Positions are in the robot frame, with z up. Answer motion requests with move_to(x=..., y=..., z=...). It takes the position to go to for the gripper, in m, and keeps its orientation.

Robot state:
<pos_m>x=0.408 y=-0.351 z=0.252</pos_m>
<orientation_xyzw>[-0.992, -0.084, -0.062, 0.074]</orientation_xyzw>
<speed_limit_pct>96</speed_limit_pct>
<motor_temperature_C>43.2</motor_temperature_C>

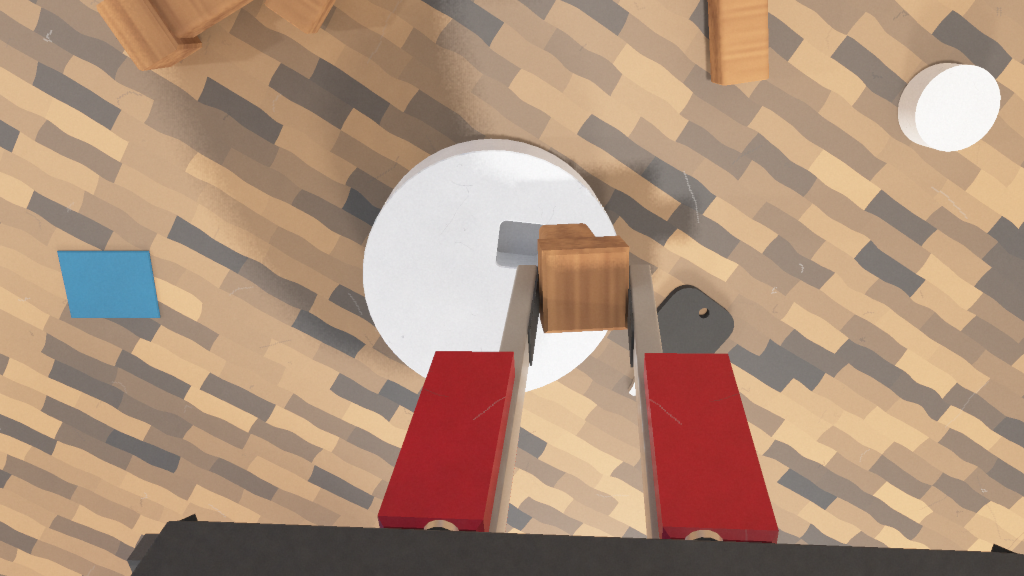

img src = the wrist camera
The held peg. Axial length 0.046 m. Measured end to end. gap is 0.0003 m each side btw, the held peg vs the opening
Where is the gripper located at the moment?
x=0.408 y=-0.351 z=0.252
